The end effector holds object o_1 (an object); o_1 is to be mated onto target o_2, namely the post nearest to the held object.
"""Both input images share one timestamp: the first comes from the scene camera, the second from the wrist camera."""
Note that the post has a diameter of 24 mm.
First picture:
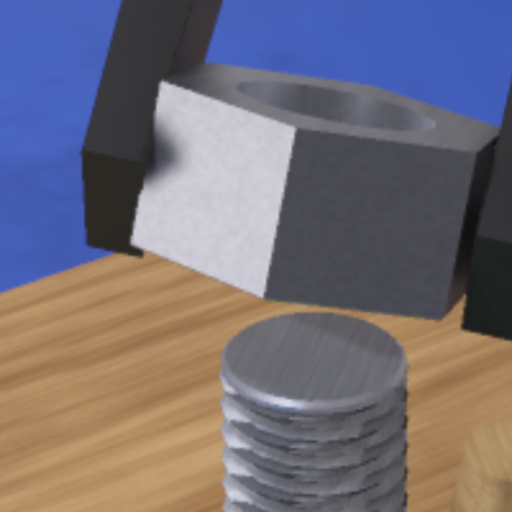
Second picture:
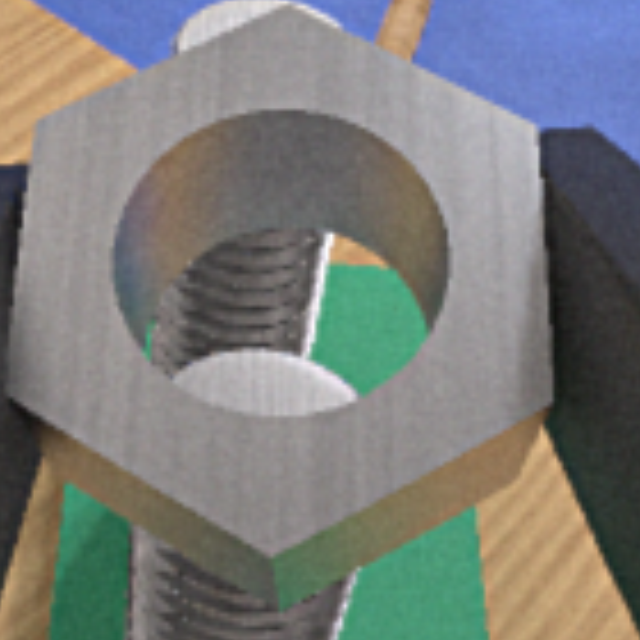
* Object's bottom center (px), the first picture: [304, 267]
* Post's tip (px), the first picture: [313, 355]
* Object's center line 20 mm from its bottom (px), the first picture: [335, 108]
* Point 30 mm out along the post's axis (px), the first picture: [311, 137]
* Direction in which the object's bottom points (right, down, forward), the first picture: [-0.18, 0.98, 0.14]
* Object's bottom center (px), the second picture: [287, 355]
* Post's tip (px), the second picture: [261, 441]
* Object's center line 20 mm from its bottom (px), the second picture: [280, 257]
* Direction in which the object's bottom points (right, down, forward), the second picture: [0.02, 0.50, 0.87]
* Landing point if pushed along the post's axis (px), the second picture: [272, 439]
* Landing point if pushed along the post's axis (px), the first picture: [305, 355]
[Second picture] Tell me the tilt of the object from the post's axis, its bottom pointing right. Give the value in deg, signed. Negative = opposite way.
+5
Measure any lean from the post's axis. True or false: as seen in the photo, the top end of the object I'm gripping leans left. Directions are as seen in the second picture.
True
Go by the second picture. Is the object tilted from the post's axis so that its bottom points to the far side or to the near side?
Far side
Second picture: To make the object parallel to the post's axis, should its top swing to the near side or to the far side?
Far side
